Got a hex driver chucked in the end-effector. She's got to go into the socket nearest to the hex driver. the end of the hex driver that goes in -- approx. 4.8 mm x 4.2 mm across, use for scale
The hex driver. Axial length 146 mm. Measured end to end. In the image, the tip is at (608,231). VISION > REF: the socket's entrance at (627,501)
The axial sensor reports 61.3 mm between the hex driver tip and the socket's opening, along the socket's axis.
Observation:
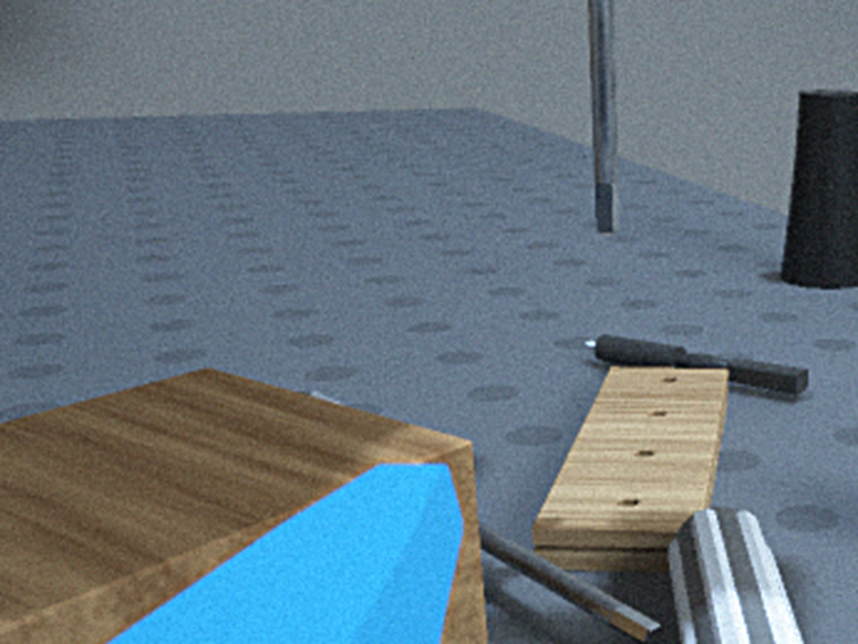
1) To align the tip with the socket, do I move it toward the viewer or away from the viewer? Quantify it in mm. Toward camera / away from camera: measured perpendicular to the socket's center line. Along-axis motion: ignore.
4 mm away
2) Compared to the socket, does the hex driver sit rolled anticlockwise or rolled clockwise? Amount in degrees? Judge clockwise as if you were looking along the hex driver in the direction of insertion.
Unclear from this view: somewhere between 12° clockwise and 36° anticlockwise. A closer look or another angle would help.
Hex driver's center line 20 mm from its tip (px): (605,130)
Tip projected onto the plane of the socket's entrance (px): (617,509)
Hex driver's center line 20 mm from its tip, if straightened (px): (605,130)
